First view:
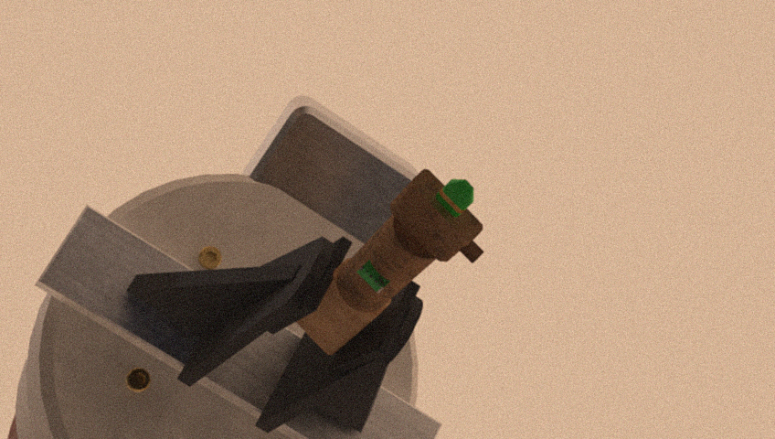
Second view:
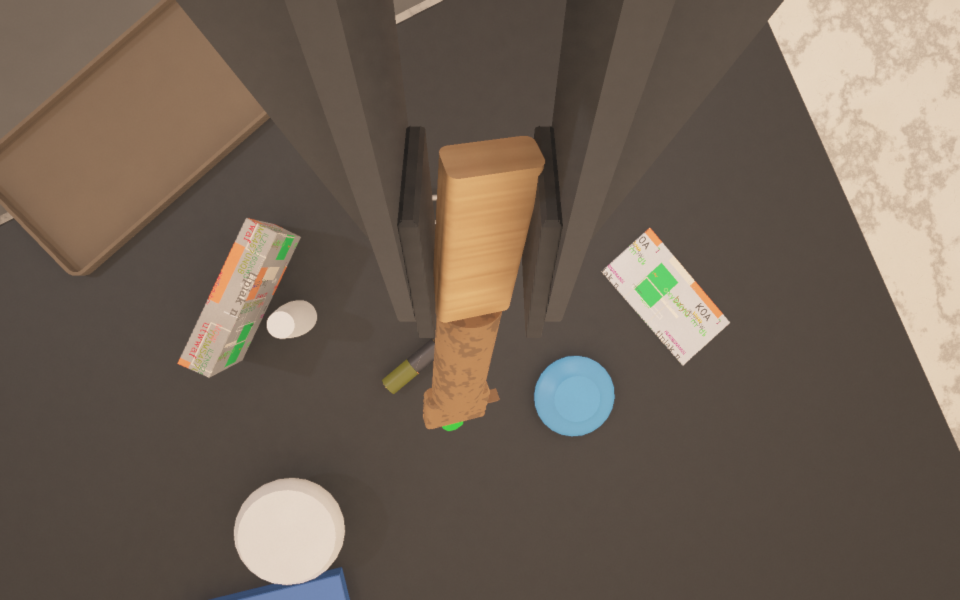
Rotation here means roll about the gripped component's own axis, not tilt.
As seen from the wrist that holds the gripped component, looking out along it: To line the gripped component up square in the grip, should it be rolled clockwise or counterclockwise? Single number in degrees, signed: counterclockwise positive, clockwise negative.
-17

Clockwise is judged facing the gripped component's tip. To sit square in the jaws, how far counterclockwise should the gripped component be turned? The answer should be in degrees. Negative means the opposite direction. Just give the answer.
17

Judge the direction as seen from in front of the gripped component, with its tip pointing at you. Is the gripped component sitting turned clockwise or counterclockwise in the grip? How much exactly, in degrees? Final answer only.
clockwise, 17 degrees

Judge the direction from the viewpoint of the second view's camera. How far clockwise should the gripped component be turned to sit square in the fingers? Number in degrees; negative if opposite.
17
